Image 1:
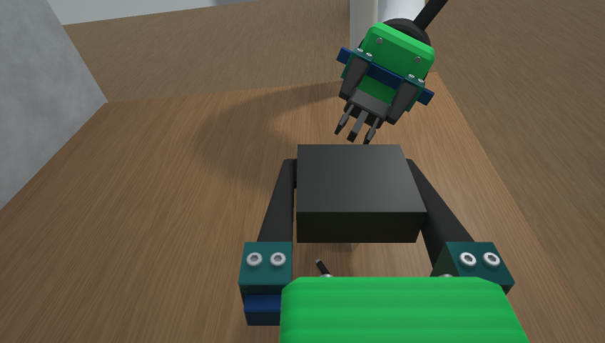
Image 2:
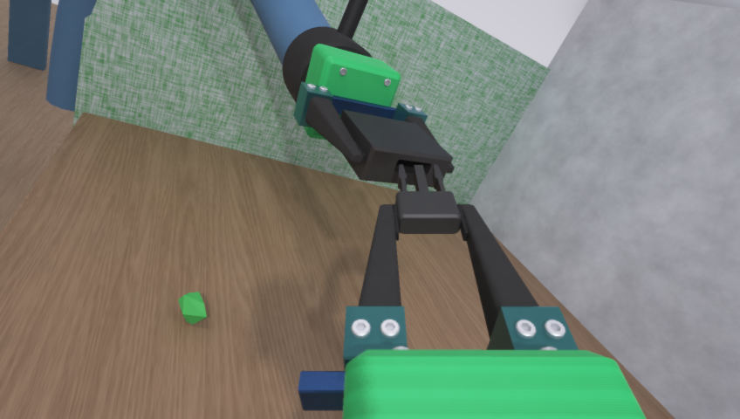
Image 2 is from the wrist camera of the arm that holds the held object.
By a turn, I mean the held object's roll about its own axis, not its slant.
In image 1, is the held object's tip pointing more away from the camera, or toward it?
toward
